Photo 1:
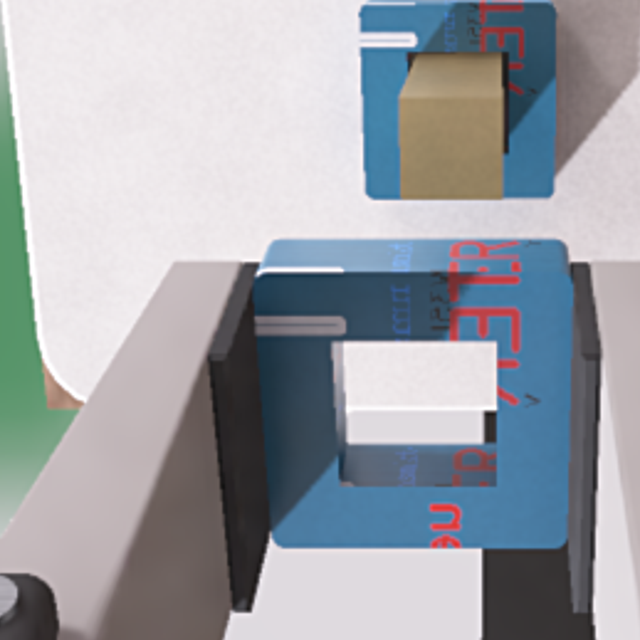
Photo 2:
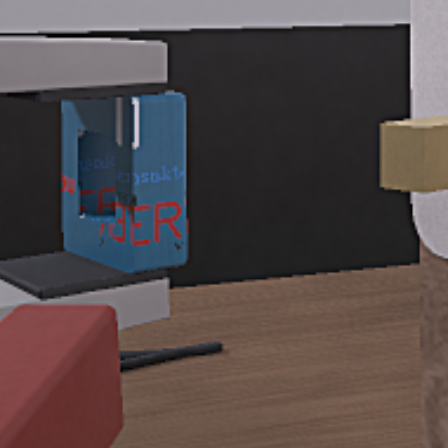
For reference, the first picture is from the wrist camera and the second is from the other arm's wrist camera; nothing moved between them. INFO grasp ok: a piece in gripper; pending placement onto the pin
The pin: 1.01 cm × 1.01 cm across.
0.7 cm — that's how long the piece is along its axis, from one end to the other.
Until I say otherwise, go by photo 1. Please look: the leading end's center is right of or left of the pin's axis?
left

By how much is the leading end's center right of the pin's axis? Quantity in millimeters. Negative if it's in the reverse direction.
-1

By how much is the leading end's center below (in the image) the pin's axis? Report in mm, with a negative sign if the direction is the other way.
11

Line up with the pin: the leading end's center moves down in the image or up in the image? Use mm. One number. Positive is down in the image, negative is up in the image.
-11

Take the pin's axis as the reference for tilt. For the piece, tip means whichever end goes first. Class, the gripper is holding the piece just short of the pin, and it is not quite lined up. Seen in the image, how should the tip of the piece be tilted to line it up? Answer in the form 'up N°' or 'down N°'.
down 7°

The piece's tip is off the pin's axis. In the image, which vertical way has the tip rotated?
Up

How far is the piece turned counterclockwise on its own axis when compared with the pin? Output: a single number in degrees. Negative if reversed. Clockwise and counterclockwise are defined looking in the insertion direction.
0

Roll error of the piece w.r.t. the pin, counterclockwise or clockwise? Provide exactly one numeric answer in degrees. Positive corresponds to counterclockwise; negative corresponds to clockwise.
0
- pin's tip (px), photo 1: (451, 149)
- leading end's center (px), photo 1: (420, 375)
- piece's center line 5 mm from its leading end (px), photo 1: (417, 403)
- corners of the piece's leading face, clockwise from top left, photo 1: (265, 237), (569, 237), (563, 502), (284, 502)
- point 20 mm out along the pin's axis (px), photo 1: (444, 189)
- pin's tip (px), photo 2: (402, 157)
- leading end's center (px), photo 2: (148, 170)
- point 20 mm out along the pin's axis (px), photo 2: (298, 173)
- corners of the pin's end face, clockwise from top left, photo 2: (380, 123), (424, 127), (425, 193), (380, 187)
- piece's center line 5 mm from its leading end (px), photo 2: (113, 174)
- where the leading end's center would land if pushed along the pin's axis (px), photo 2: (353, 142)
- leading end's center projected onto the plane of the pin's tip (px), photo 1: (437, 263)

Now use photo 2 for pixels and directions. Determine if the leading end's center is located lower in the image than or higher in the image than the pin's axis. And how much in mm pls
3 mm higher

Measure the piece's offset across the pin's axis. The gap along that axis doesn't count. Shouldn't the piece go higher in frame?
No
